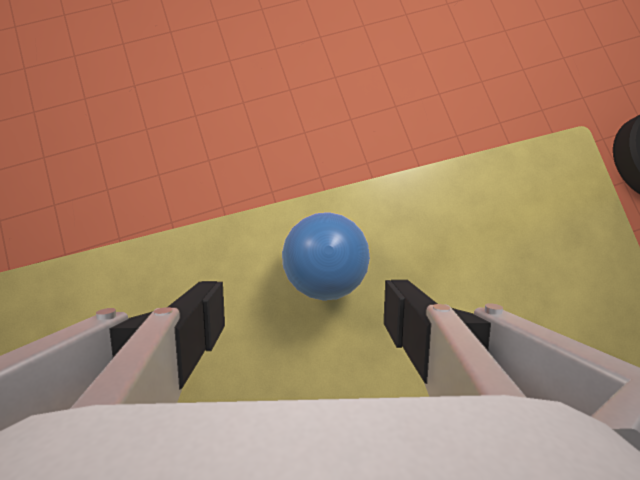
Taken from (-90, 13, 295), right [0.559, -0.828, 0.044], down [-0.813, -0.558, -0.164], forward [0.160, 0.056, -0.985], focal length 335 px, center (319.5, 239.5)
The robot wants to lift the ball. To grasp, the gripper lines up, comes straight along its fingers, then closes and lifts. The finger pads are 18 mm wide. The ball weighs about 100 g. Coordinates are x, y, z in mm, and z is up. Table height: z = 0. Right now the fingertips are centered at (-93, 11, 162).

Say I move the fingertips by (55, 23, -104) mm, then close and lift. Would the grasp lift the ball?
No.

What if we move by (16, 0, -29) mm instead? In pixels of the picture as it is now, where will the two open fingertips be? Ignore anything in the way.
(259, 273) and (387, 272)
